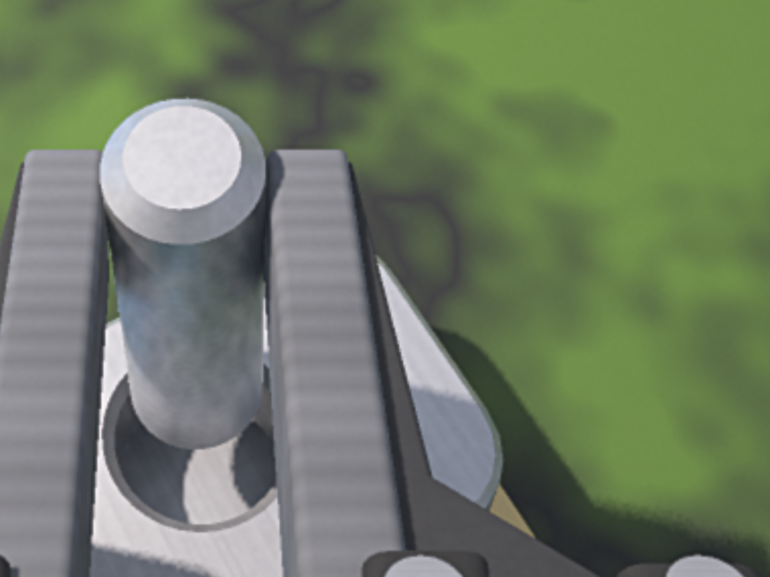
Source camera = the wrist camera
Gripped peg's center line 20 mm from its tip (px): (190, 295)
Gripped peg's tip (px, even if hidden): (196, 391)
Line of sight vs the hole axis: 24°
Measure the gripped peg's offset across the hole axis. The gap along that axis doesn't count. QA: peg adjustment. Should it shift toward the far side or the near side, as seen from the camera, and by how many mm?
Near side, 3 mm
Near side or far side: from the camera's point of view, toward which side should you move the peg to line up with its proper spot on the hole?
Near side
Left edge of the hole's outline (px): (114, 431)
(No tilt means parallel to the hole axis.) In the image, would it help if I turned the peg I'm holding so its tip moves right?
No
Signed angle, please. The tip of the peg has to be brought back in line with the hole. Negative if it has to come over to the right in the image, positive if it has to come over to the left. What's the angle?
2°
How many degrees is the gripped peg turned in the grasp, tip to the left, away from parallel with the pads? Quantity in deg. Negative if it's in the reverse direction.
-2
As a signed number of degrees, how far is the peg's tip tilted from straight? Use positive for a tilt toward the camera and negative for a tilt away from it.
-3°
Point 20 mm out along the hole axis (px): (201, 328)
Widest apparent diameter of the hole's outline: 173 px
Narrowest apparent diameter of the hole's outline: 166 px
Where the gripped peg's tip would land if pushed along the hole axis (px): (196, 398)
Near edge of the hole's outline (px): (199, 519)
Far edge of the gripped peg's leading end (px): (197, 348)
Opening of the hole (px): (200, 432)
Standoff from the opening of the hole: 1 mm
